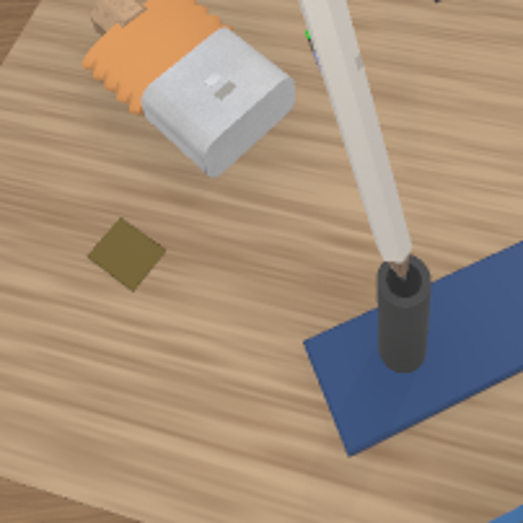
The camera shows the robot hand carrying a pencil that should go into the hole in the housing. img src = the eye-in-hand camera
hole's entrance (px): [404, 279]
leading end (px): [404, 279]
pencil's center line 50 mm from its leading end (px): [370, 163]
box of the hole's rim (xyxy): [386, 262, 421, 297]
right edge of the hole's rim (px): [422, 281]
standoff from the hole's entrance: 1 mm
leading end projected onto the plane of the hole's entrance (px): [404, 280]
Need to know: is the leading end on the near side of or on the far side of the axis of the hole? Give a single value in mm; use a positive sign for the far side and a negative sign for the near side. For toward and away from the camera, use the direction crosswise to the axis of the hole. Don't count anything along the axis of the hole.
0
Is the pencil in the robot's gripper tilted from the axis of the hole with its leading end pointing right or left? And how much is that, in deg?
right, 8.7 deg
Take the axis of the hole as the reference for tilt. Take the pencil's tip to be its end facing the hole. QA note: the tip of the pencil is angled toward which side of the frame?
Right
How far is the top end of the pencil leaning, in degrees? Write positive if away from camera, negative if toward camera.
+2.2°
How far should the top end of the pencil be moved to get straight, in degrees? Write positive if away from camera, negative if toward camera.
-2.2°
